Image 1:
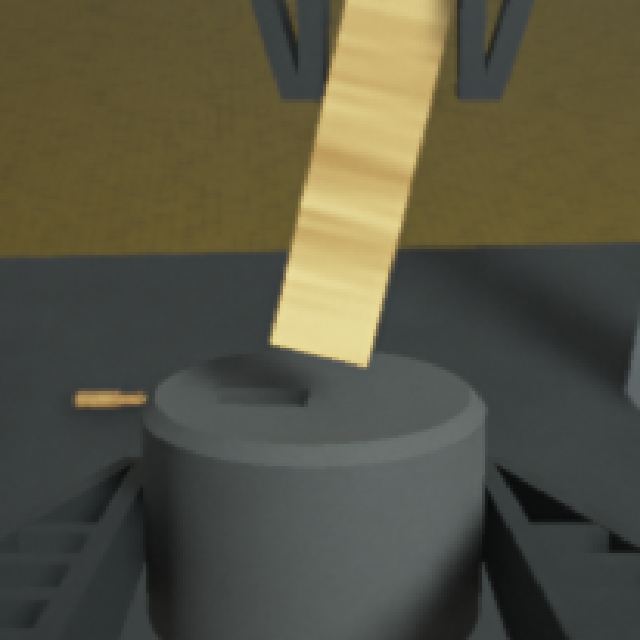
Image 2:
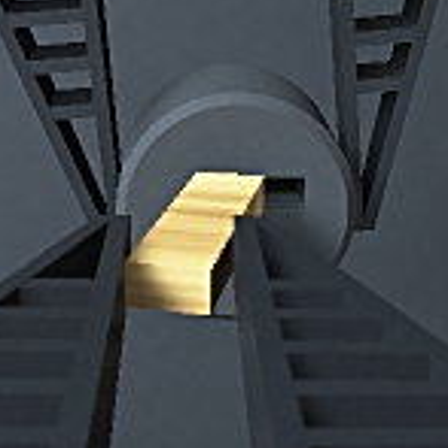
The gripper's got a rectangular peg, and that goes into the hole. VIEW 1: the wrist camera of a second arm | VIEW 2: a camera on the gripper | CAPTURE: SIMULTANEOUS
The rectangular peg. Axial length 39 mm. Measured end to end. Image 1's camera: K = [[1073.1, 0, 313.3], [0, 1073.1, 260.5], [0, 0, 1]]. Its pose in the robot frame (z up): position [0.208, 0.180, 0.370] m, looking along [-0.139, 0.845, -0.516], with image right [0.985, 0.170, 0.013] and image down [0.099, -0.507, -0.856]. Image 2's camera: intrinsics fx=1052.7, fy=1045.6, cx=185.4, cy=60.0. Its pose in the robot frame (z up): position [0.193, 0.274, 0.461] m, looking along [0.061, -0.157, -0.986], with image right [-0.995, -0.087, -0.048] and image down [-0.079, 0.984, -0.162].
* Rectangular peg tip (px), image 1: (321, 347)
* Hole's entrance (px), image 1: (261, 396)
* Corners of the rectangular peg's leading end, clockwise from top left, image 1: (278, 328), (368, 350), (366, 366), (271, 343)
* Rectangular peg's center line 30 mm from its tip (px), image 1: (388, 55)
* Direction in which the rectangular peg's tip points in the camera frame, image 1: [-0.21, 0.95, 0.23]
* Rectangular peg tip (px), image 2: (230, 191)
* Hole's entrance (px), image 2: (271, 194)
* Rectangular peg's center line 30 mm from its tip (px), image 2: (184, 261)
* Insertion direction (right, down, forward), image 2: [0.00, -0.19, 0.98]
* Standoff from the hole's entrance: 6 mm
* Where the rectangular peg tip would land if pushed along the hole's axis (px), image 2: (228, 179)
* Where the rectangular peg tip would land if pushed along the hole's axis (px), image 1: (321, 405)
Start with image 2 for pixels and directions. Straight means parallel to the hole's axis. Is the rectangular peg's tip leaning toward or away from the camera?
It's leaning away from the camera.
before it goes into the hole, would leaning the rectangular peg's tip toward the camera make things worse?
no
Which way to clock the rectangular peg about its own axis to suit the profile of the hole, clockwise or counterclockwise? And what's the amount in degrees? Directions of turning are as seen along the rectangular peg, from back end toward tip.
0.0°
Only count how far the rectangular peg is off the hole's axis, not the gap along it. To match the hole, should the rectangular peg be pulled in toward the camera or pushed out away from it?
Pushed out
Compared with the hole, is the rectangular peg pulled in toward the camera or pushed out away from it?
Pulled in
